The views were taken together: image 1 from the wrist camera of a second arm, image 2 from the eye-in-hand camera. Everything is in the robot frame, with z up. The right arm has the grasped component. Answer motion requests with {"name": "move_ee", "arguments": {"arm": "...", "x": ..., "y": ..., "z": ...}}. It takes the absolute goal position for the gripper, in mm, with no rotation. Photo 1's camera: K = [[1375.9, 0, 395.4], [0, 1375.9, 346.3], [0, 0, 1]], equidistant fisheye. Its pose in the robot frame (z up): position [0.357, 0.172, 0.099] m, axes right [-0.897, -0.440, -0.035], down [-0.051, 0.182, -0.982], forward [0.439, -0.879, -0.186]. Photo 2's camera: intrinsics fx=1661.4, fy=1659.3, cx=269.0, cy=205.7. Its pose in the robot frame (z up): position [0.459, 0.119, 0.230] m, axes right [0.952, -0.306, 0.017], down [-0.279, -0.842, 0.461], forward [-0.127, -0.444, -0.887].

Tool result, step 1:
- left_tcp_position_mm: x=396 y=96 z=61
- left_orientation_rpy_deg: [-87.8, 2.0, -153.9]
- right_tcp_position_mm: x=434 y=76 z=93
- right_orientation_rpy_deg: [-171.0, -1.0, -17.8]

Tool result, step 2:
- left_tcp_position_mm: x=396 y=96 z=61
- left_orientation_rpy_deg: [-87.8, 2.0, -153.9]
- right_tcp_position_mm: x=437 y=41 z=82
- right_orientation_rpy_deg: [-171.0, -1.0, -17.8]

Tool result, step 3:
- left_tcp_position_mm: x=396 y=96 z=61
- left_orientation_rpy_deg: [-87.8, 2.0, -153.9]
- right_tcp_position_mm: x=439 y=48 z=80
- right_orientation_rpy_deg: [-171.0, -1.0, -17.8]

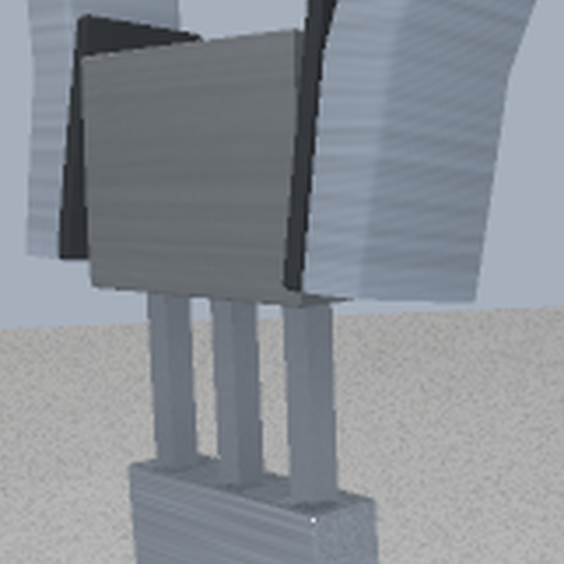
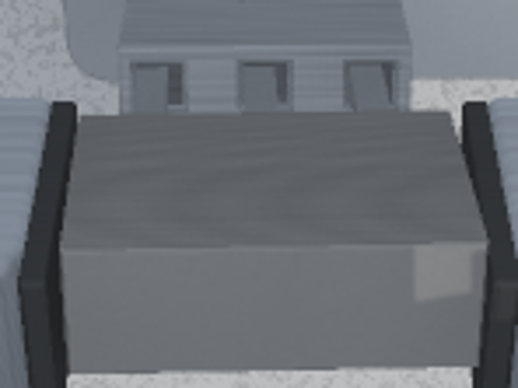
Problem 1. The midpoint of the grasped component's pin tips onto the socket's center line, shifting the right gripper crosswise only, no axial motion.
{"name": "move_ee", "arguments": {"arm": "right", "x": 439, "y": 47, "z": 80}}
